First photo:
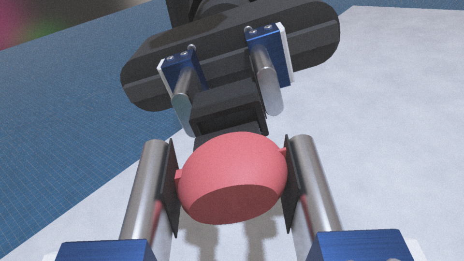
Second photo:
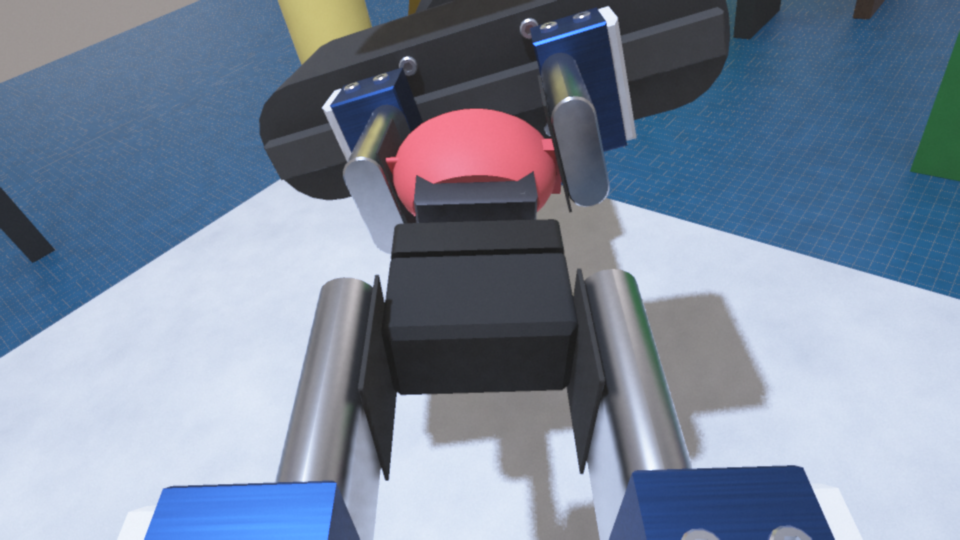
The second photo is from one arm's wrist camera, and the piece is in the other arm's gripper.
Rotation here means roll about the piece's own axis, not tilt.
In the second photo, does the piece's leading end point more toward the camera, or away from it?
toward

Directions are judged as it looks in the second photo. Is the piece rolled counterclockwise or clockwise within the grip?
clockwise

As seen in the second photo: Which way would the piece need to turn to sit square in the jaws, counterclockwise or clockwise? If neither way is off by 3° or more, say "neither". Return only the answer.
counterclockwise

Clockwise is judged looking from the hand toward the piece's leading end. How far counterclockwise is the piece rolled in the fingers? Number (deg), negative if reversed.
+16

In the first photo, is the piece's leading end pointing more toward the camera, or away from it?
away
